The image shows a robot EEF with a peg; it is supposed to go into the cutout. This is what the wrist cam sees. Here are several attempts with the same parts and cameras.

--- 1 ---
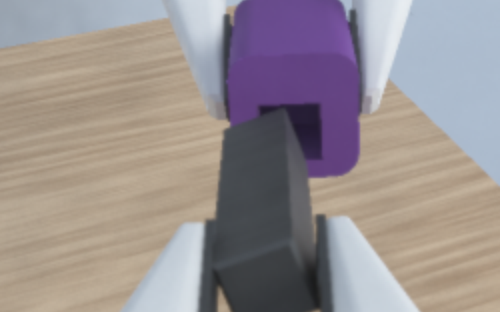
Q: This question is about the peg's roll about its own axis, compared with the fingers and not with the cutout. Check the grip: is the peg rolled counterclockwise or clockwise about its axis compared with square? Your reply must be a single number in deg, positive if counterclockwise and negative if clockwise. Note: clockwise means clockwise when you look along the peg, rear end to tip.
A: 18.3
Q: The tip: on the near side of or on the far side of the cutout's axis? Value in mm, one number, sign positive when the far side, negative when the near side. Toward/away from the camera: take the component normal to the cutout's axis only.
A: -3.1
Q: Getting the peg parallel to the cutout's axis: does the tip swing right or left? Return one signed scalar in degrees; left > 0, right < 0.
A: -0.5
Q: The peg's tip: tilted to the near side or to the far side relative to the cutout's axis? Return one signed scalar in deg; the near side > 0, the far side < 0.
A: -5.3
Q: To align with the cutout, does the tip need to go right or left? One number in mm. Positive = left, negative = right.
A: -4.5
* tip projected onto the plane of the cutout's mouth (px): (265, 118)

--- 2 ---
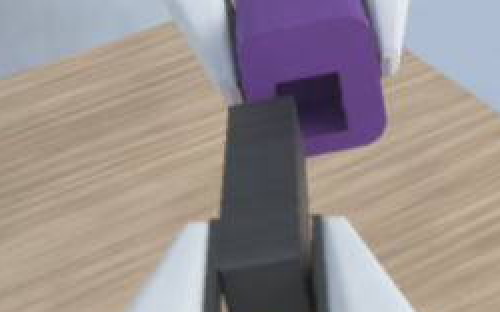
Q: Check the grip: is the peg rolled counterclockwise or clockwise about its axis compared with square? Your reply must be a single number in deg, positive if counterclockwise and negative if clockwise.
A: 9.0
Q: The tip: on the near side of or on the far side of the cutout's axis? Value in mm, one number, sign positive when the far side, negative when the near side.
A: 0.8
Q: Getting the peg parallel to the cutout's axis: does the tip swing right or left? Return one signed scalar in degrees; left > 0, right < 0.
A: 2.9
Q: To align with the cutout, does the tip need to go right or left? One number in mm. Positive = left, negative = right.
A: -8.3
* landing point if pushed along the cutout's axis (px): (266, 118)

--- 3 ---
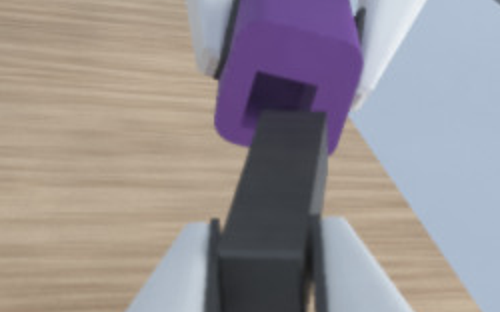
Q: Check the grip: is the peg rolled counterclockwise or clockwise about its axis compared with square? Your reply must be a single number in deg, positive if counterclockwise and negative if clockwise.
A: -0.2
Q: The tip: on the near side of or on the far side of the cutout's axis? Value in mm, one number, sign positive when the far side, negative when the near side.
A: 0.7
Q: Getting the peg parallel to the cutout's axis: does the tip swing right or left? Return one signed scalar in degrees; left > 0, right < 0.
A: 6.8
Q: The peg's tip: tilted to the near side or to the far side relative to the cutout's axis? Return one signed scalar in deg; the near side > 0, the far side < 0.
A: -3.5
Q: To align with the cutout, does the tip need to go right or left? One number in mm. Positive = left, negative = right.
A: 2.8
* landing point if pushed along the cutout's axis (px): (293, 109)
